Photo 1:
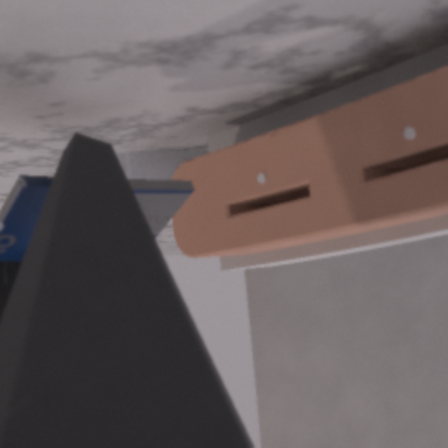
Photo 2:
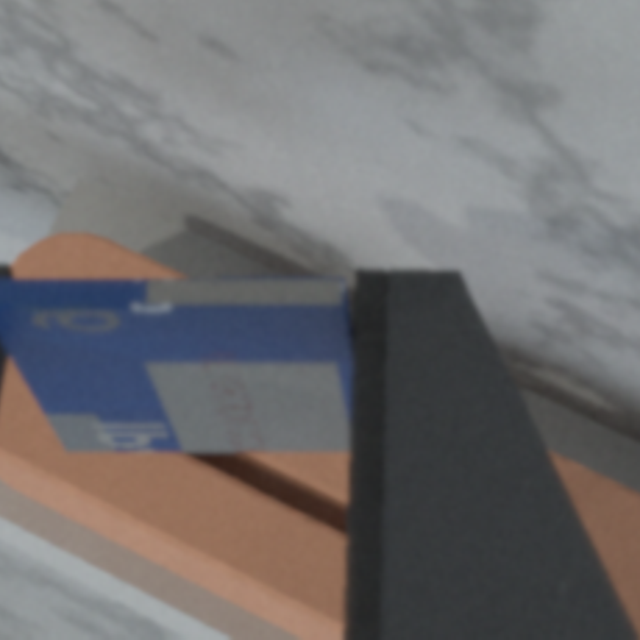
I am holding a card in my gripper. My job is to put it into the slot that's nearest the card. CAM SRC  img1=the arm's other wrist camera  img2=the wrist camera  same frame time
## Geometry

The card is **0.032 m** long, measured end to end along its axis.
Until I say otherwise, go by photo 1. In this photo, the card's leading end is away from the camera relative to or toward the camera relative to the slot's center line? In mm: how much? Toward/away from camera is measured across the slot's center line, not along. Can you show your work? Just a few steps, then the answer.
Photo 1: leading end at (164,222), slot at (265,201)
Photo 2: leading end at (218,439), slot at (283,486)
Let g be the gap along the axis, d the offset away from photo 1's camera, and s the offset downward in photo 1
s ≈ 3.5 mm
In photo 1 it looks 18.4 mm out along the axis: 0.75 g + 0.66 d - 0.01 s = 18.4
In photo 2 it looks -4.4 mm across the axis (right is positive): -0.71 d - 0.71 s = -4.4
Solving: g = 22.2 mm, d = 2.7 mm
Answer: away, 2.7 mm

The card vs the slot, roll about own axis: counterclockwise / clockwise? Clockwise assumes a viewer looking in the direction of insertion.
counterclockwise

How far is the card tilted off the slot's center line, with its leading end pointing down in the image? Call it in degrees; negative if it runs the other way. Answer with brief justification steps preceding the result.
Leading end at (164,222)
30 mm back along its center line: (9,220)
If it were straight, that would be at (13,223)
The difference has a component of 2.7 px up in the image
At about 5.96 px/mm, that's 2.7 / 5.96 = 0.5 mm
Its rear end leans asin(0.5 / 30) = 1° that way, so its leading end points down in the image
Answer: +1

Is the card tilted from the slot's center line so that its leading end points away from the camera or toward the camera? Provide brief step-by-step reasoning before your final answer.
Leading end at (164,222)
30 mm back along its center line: (9,220)
If it were straight, that would be at (13,223)
The difference has a component of 5.0 px away from the camera
At about 2.44 px/mm, that's 5.0 / 2.44 = 2.0 mm
Its rear end leans asin(2.0 / 30) = 4° that way, so its leading end points toward the camera
Answer: toward

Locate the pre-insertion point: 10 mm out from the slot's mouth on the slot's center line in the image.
(225,202)

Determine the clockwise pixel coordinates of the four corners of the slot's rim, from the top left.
(226,204), (306,183), (308,196), (227,216)

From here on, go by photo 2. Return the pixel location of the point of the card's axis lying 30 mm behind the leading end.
(166,302)

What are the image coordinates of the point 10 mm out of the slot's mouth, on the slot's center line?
(278,459)

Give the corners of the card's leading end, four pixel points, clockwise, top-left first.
(69,425), (369,426), (369,453), (66,452)

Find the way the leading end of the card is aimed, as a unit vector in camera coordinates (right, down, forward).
[0.05, 0.57, 0.82]

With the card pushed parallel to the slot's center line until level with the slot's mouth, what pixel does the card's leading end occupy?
(235,503)

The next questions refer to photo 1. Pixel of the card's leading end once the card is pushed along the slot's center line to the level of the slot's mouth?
(256,218)
